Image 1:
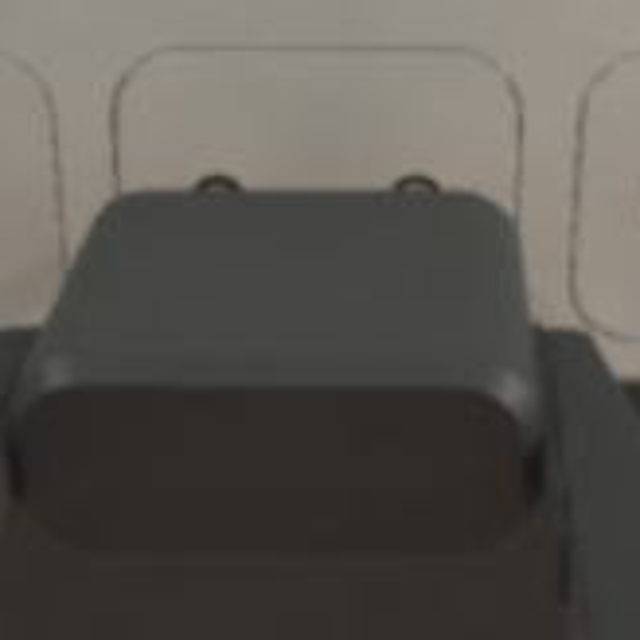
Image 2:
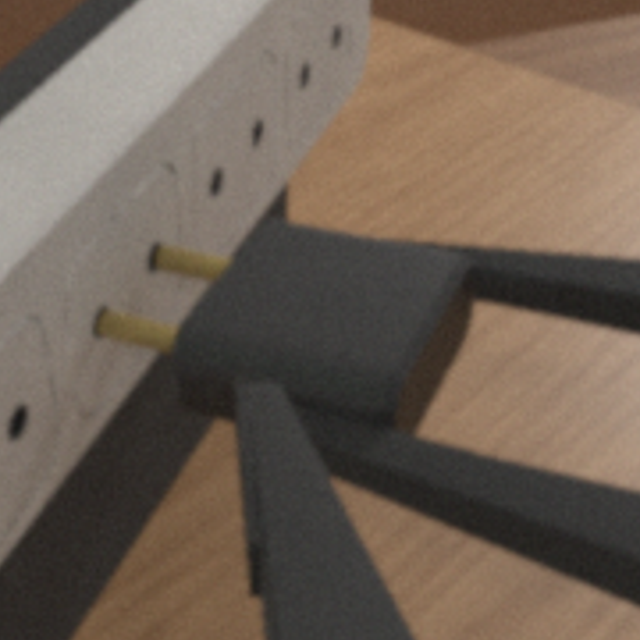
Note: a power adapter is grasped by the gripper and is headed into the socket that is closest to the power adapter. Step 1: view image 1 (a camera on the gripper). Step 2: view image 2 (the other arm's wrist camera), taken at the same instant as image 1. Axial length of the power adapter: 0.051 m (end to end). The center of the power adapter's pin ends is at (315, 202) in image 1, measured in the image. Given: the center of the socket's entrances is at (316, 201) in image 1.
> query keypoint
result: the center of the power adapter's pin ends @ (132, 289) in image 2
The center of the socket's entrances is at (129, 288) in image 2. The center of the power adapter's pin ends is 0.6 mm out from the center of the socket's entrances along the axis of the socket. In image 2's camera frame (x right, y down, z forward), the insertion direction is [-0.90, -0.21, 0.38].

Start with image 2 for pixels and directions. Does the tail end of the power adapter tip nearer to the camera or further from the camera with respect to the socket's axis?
Nearer
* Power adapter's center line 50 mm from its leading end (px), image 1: (271, 463)
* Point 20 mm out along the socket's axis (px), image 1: (311, 296)
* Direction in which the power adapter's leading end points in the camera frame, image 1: [0.00, -0.36, 0.93]
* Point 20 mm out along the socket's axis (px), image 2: (242, 316)
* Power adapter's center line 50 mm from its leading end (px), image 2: (429, 356)
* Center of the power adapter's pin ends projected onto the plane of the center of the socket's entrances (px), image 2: (128, 288)
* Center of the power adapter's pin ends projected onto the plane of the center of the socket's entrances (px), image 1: (316, 199)
